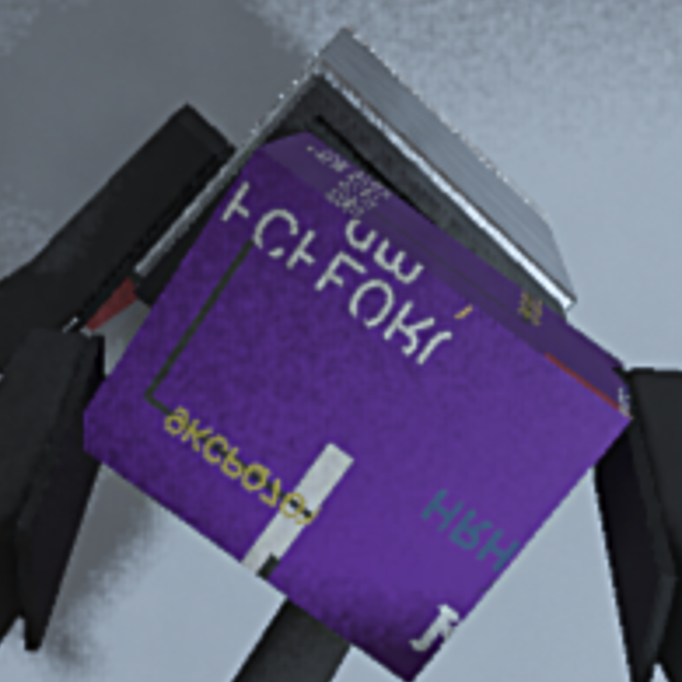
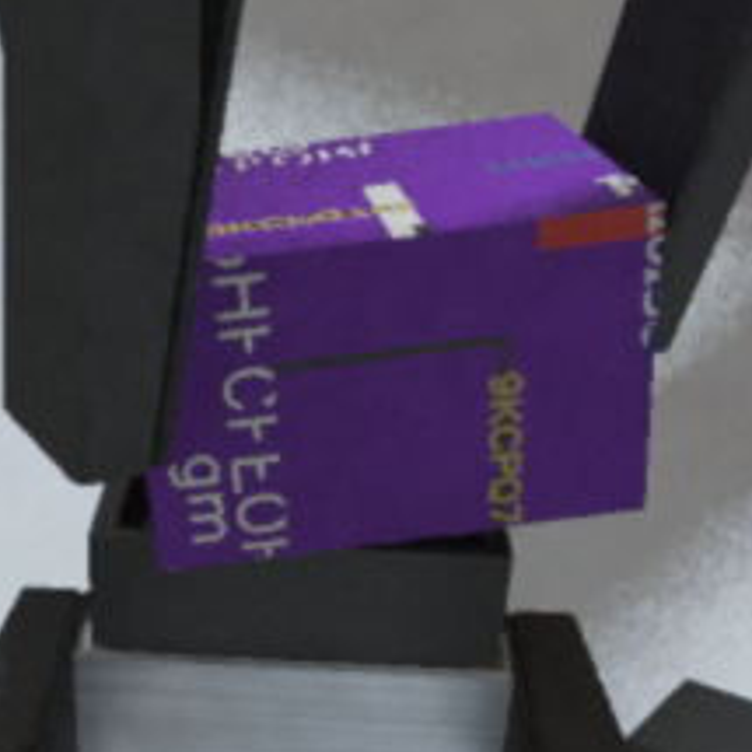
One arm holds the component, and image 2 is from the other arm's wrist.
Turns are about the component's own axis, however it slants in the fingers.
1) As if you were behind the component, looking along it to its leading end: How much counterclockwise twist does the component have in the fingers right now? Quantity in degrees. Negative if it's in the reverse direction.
-31

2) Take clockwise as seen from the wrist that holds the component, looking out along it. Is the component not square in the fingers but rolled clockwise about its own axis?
yes

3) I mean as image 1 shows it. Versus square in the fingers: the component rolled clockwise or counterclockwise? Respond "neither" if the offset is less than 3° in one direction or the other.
clockwise
